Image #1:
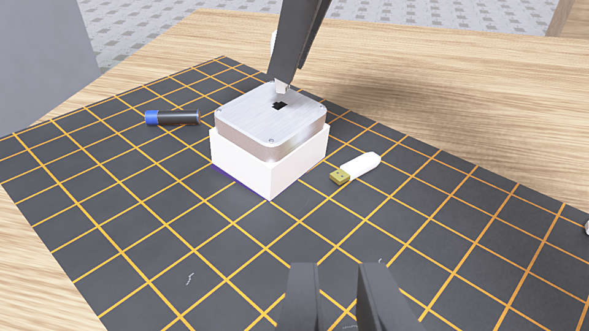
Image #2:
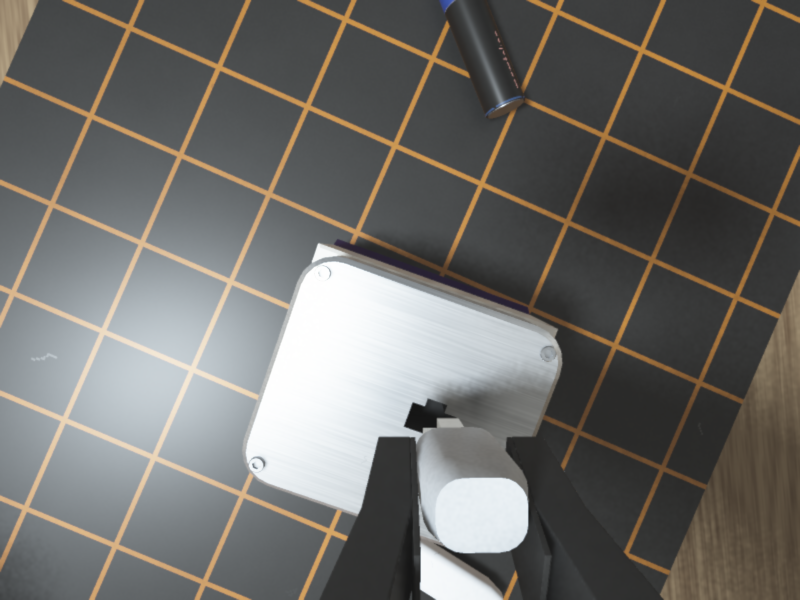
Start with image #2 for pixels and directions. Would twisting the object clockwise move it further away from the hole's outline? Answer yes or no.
No
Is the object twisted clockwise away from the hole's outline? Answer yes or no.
No
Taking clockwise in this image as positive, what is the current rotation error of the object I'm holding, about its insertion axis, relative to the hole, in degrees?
-20°
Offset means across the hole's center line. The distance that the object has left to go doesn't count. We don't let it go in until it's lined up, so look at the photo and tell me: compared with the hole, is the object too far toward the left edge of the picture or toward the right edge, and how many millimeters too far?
Toward the right edge, 3.2 mm
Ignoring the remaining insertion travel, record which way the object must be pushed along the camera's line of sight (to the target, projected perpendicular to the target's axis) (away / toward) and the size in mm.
Toward, 1.5 mm
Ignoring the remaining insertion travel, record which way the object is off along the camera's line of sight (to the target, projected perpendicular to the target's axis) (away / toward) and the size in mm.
Away, 1.5 mm
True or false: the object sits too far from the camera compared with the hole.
True
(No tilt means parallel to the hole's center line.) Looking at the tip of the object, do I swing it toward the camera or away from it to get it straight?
Toward
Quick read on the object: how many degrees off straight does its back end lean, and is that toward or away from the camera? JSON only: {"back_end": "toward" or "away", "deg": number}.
{"back_end": "toward", "deg": 5}
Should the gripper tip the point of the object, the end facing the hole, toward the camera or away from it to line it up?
Toward the camera
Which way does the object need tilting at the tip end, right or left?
Right
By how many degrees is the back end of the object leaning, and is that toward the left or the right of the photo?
3°, toward the right.
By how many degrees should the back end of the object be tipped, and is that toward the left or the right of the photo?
3°, toward the left.
